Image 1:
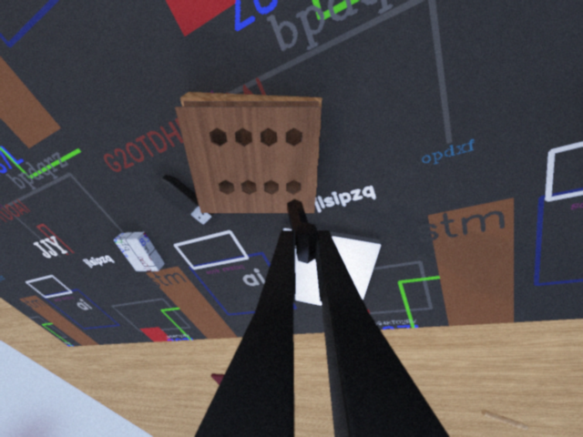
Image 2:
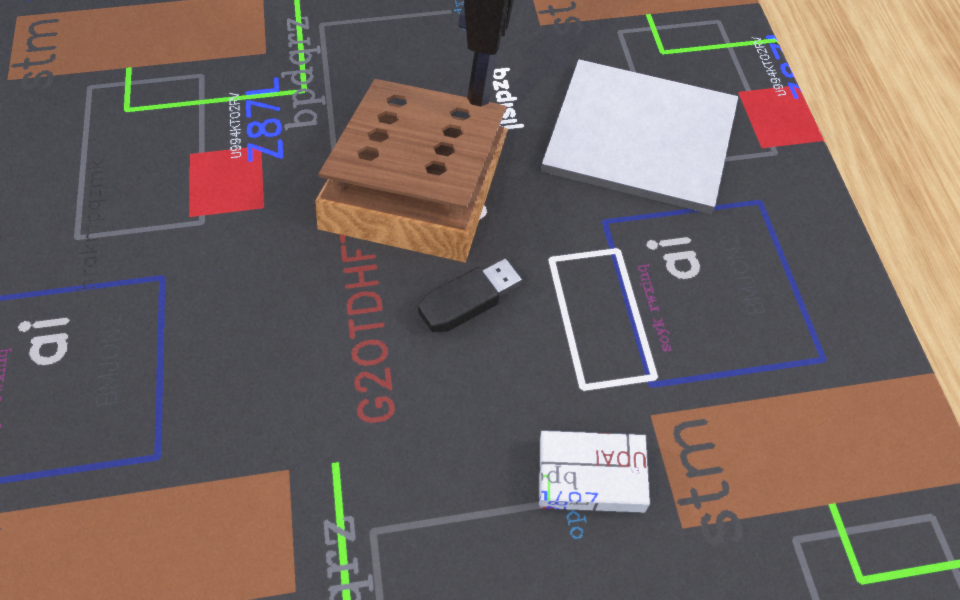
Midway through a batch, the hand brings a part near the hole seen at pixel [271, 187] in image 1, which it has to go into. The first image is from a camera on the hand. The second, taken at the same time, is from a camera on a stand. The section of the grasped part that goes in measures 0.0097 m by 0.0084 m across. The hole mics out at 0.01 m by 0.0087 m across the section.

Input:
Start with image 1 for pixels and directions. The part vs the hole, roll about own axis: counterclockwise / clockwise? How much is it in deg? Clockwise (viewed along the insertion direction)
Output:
0 degrees

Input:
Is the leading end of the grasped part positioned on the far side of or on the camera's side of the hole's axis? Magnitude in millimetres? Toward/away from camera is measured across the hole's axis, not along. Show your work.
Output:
Image 1: leading end at (294, 205), hole at (271, 187)
Image 2: leading end at (477, 102), hole at (452, 131)
Let g be the gap along the axis, d the offset away from image 1's camera, and s the offset to the right in image 1
s ≈ 13.7 mm
In image 1 it looks 8.2 mm out along the axis: 0.49 g + 0.87 d - 0.08 s = 8.2
In image 2 it looks 12.9 mm out along the axis: 0.8 g - 0.18 d + 0.58 s = 12.9
Solving: g = 7.6 mm, d = 6.4 mm
Final answer: 6.4 mm to the far side

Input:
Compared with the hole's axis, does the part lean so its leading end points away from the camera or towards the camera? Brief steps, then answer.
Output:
Leading end at (294, 205)
30 mm back along its center line: (303, 241)
If it were straight, that would be at (294, 239)
The difference has a component of 2.1 px away from the camera
At about 1.61 px/mm, that's 2.1 / 1.61 = 1.3 mm
Its back end leans asin(1.3 / 30) = 2° that way, so its leading end points towards the camera
Final answer: Towards

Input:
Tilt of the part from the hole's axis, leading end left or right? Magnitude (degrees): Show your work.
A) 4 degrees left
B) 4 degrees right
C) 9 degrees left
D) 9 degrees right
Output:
Leading end at (294, 205)
30 mm back along its center line: (303, 241)
If it were straight, that would be at (294, 239)
The difference has a component of 9.4 px right
At about 2.09 px/mm, that's 9.4 / 2.09 = 4.5 mm
Its back end leans asin(4.5 / 30) = 9° that way, so its leading end points left
Final answer: C

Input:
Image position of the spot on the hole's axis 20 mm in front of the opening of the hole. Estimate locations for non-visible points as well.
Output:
(268, 206)

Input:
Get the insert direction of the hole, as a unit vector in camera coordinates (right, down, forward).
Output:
[0.00, -0.58, 0.81]

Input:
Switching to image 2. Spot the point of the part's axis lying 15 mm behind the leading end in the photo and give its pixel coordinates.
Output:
(483, 69)

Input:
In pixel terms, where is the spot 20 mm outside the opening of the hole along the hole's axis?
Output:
(454, 91)

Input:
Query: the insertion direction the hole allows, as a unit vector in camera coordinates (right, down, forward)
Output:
[-0.07, 0.67, 0.74]

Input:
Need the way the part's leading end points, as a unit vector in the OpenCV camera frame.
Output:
[-0.16, 0.75, 0.64]

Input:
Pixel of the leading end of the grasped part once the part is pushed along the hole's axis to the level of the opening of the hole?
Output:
(476, 116)

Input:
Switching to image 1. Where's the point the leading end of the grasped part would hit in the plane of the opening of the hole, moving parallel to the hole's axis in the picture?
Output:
(294, 198)

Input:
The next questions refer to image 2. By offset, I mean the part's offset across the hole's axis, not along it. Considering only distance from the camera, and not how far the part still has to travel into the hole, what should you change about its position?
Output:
Move it closer to the camera

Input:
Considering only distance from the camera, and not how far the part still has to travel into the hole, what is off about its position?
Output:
It is too far from the camera
